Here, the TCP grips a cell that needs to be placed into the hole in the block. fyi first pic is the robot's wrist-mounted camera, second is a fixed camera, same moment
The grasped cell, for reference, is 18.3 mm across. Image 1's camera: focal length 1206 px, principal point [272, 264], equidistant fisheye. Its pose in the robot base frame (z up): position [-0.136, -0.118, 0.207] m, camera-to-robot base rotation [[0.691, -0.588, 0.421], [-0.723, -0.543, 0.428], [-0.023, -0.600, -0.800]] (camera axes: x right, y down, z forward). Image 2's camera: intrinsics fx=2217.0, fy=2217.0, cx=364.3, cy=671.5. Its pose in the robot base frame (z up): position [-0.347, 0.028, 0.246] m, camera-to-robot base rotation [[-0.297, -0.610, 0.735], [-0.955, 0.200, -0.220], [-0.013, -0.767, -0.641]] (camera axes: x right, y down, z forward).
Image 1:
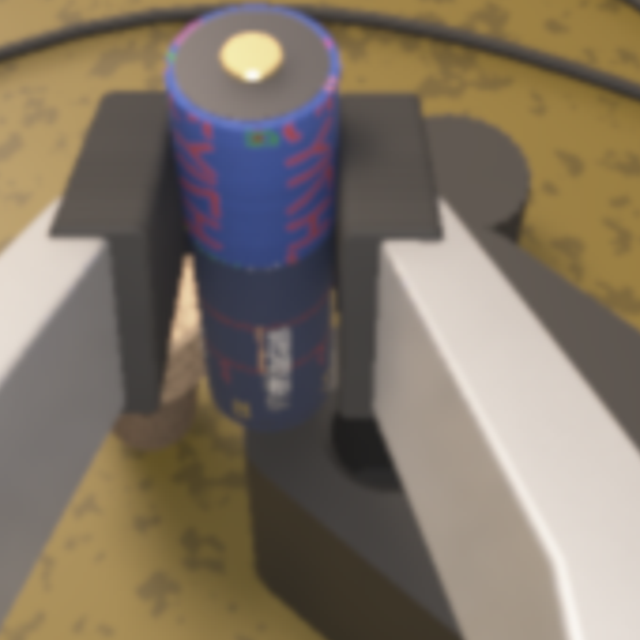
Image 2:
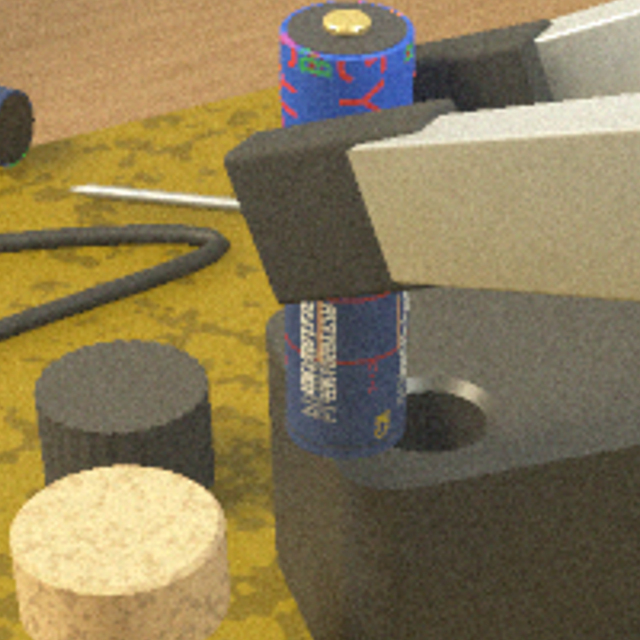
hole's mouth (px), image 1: [393, 426]
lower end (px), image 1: [269, 377]
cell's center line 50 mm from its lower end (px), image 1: [256, 155]
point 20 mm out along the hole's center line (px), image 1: [401, 354]
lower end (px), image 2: [345, 427]
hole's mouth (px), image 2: [429, 413]
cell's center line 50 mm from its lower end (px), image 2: [346, 129]
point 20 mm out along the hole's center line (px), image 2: [429, 304]
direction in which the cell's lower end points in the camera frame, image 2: [-0.01, 0.76, 0.65]
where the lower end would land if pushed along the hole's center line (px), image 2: [346, 462]
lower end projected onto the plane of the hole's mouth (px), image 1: [270, 400]
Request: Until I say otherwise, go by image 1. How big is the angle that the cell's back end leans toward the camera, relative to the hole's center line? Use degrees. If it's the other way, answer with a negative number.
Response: 1
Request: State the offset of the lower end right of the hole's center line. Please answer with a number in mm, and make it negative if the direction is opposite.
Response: -18.7
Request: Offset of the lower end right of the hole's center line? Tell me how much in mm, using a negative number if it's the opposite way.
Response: -18.7
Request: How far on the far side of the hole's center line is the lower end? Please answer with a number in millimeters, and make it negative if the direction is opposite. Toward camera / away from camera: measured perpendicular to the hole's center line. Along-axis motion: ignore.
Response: 3.8
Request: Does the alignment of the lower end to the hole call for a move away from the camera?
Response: no
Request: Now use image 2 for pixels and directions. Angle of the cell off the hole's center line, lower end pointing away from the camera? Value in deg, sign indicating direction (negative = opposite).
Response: 1
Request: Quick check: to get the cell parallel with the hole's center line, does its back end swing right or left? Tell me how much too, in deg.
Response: left, 1°
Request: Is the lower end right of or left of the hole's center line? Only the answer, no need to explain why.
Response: left
